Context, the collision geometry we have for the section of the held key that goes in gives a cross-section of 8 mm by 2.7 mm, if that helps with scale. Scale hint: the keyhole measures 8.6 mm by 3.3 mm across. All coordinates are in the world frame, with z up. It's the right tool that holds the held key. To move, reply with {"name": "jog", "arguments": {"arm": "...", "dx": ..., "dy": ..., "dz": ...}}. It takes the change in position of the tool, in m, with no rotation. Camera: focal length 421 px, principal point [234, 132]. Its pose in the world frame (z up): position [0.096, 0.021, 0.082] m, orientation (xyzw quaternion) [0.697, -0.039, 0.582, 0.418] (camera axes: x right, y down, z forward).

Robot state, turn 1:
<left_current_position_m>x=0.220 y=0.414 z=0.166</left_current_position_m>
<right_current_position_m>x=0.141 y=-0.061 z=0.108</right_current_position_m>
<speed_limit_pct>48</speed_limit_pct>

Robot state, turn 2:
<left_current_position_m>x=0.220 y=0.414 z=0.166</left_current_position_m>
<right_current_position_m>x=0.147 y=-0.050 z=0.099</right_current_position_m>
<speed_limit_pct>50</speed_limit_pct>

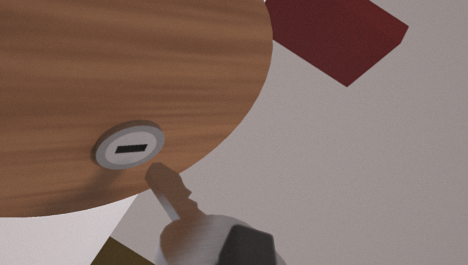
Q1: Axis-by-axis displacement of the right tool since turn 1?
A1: x=0.006 y=0.011 z=-0.009

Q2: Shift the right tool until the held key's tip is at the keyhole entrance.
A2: {"name": "jog", "arguments": {"arm": "right", "dx": 0.005, "dy": -0.004, "dz": -0.009}}

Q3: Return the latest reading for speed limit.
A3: 50%
